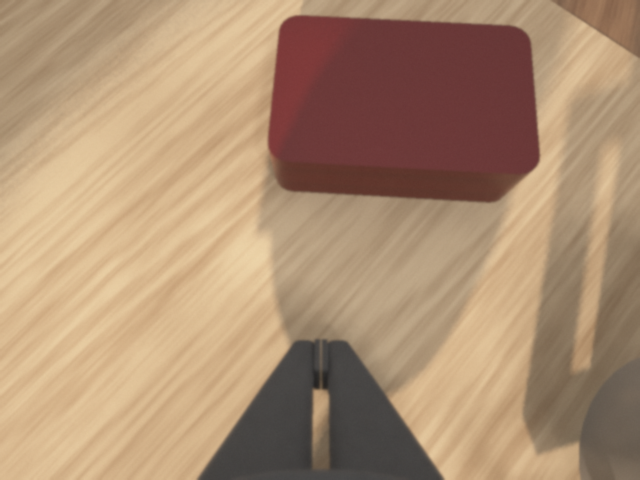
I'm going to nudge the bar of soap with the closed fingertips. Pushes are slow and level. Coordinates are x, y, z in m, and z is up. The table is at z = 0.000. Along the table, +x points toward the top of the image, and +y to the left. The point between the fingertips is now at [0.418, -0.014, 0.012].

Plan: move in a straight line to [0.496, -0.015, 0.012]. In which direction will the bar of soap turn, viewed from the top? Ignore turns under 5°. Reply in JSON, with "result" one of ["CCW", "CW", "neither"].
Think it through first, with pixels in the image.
The push goes from [320, 348] to [321, 138].
In the image, it goes mostly up.
The center of mass is at [397, 111].
The push's line passes left of the center of mass.
Pushing up, left of the center of mass, turns it clockwise.
Answer: {"result": "CW"}

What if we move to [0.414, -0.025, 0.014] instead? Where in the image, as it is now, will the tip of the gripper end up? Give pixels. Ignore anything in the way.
[352, 360]
